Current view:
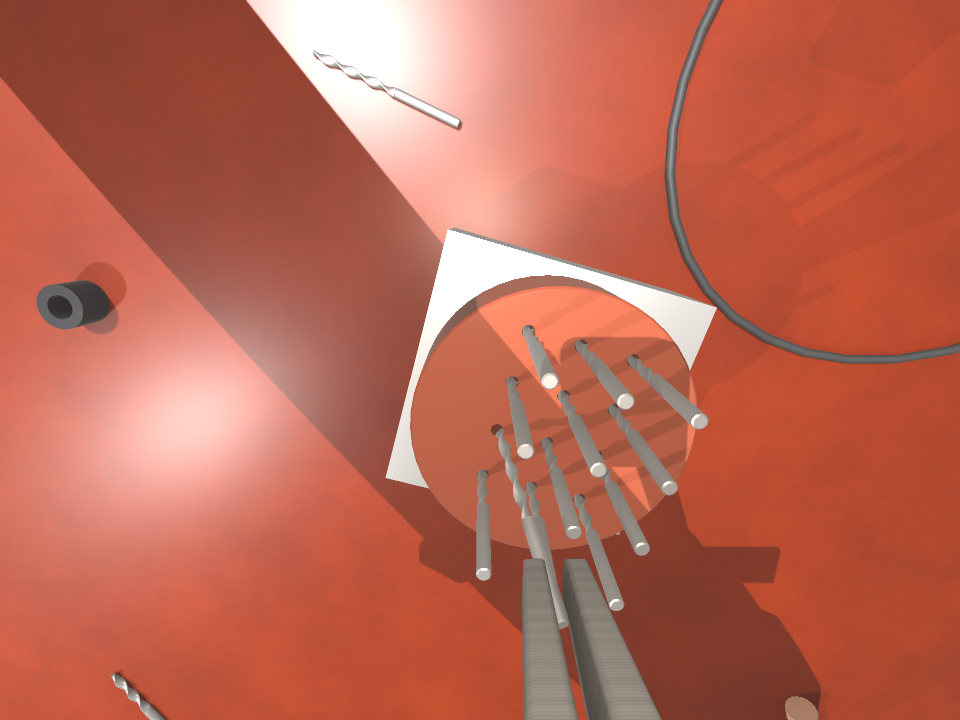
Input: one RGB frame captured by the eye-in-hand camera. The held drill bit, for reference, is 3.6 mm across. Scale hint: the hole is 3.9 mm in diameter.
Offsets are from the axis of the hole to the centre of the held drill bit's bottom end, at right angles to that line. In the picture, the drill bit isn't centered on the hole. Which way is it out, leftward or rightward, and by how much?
Rightward, 0.8 mm

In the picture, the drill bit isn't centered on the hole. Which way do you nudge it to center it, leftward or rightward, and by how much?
Leftward, 0.8 mm

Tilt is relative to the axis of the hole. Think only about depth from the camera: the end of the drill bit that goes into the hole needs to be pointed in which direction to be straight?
Away from the camera

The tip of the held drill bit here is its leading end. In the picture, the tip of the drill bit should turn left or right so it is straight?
right

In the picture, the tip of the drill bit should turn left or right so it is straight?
right

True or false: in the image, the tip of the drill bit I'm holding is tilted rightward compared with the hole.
False
